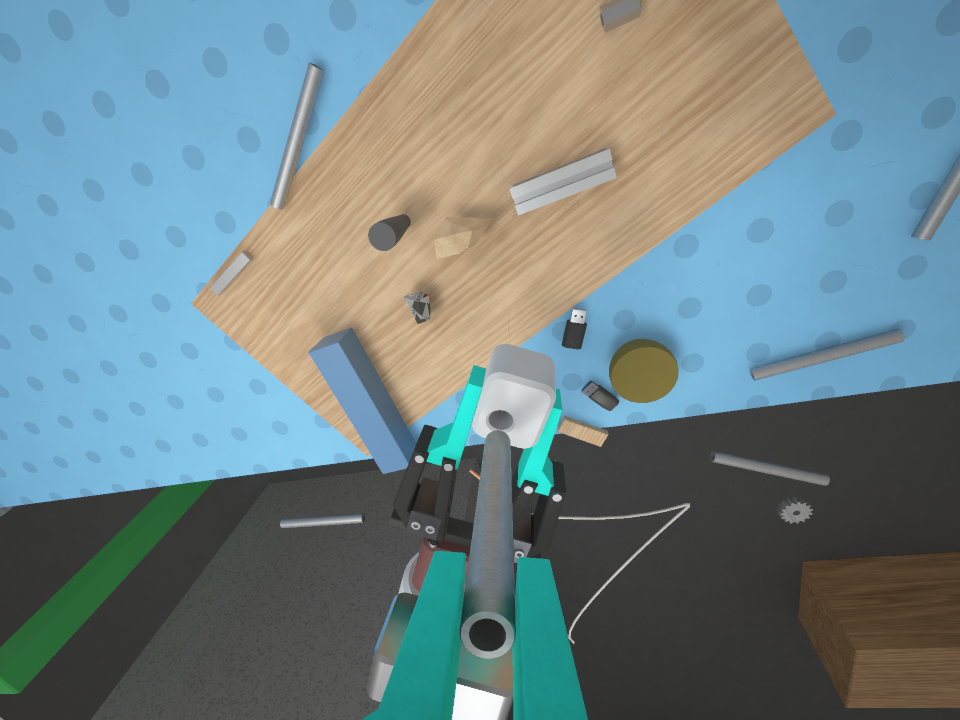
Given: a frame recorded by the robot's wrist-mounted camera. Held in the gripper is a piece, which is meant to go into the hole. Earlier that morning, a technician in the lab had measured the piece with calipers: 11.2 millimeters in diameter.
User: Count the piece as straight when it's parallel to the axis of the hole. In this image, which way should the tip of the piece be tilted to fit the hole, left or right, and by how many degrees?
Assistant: Right, 2 degrees

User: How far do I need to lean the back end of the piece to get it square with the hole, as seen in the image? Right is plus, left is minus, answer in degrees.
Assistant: -2°

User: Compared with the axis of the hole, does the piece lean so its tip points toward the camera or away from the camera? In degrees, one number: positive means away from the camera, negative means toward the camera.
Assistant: 22

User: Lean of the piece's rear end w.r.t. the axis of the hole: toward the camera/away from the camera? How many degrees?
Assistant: toward, 22°

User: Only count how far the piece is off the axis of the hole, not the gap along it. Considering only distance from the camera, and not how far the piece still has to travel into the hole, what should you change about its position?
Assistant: Move it closer to the camera

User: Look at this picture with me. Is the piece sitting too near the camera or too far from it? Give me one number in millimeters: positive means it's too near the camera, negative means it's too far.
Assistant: -2.1 mm

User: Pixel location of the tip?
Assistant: (497, 442)

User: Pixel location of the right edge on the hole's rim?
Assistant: (512, 423)

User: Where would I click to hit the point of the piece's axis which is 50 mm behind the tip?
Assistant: (494, 495)

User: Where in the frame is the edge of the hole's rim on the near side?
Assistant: (502, 411)

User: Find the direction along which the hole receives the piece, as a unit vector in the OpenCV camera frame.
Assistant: [0.13, -0.51, 0.85]

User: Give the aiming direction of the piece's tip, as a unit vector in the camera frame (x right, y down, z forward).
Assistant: [0.06, -0.17, 0.98]

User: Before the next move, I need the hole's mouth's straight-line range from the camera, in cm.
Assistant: 20.6 cm

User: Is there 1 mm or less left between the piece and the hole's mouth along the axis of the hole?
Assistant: no

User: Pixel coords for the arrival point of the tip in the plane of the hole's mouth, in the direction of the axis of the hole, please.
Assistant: (500, 425)

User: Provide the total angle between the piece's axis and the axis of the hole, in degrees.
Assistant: 22°
